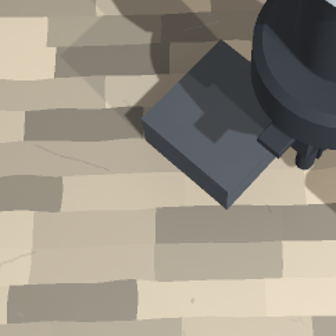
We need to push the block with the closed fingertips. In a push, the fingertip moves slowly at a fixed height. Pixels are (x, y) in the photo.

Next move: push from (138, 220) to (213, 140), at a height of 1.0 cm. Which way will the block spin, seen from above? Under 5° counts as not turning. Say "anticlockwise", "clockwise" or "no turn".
no turn
